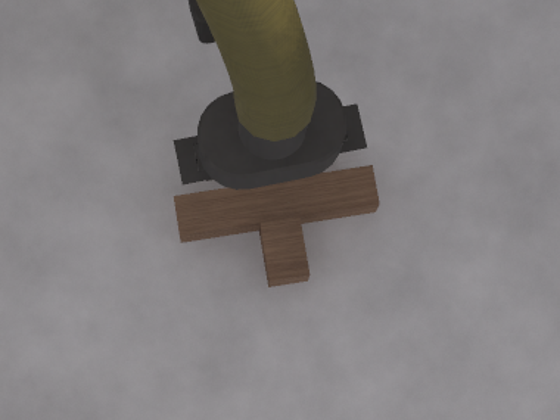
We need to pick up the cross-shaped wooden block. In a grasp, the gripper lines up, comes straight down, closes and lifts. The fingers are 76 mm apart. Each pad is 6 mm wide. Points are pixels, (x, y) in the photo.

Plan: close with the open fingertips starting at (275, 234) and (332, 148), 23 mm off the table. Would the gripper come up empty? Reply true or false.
true
